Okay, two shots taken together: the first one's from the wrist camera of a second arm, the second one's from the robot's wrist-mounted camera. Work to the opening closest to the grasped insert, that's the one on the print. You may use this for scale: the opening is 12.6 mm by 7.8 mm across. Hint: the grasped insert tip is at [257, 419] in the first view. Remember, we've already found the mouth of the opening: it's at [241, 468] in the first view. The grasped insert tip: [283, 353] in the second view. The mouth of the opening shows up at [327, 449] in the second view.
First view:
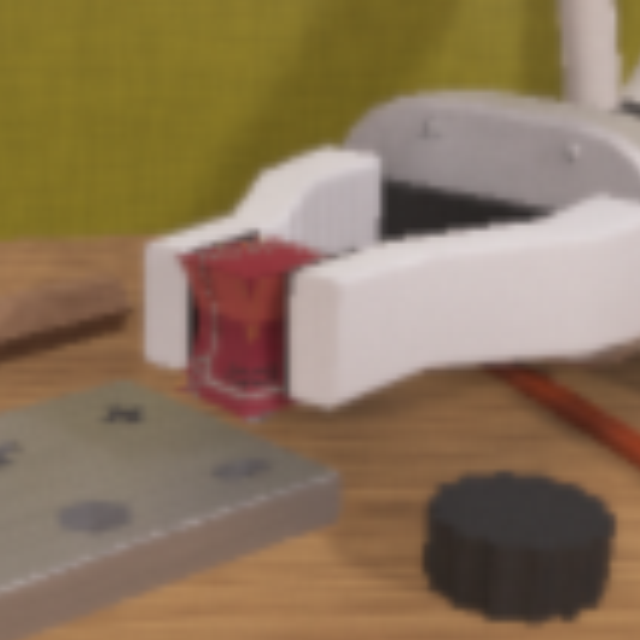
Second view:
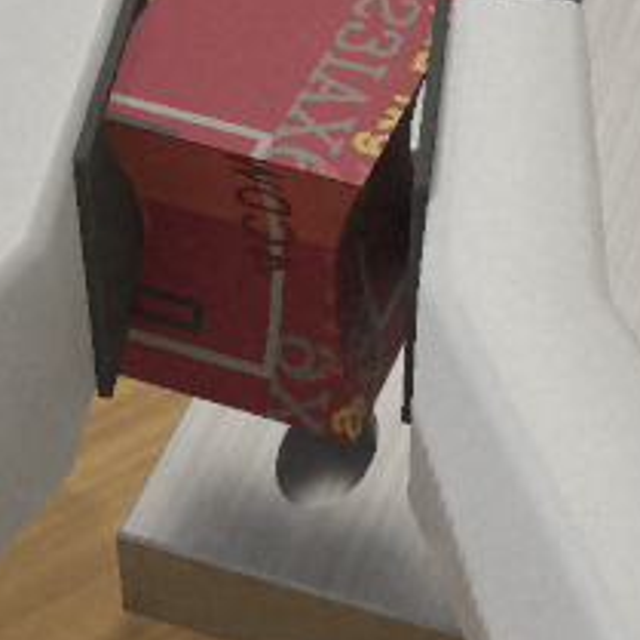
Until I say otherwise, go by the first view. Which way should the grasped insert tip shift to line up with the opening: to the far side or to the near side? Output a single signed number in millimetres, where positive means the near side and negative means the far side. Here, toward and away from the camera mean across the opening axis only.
-2.3
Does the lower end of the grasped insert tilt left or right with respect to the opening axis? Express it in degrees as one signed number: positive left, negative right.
0
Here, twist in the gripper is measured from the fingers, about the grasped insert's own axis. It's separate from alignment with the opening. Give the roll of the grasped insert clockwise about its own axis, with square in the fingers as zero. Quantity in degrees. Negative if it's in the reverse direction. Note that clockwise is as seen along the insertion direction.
15
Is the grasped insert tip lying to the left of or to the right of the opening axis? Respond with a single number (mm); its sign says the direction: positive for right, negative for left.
2.8
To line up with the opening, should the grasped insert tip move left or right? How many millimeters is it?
Left, 2.8 mm
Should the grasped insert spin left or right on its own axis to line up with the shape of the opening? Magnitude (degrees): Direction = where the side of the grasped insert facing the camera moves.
Right, 1°
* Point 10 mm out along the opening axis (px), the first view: [242, 418]
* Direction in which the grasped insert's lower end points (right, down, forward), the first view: [-0.06, 0.85, 0.52]
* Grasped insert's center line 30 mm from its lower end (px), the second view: [279, 53]
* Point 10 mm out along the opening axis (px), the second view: [328, 366]
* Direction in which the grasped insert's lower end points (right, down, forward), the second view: [-0.05, 0.74, 0.67]
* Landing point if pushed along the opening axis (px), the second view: [284, 442]
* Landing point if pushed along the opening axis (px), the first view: [256, 473]
